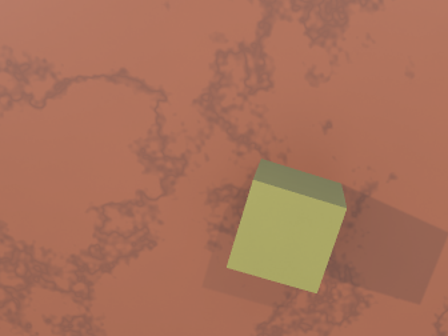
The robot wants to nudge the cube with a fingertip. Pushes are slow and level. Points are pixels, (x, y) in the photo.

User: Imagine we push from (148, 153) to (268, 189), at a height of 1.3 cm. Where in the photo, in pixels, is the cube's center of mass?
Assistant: (287, 222)

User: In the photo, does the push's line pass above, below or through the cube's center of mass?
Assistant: Above it

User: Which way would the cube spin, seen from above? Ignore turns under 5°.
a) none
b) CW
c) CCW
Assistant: b
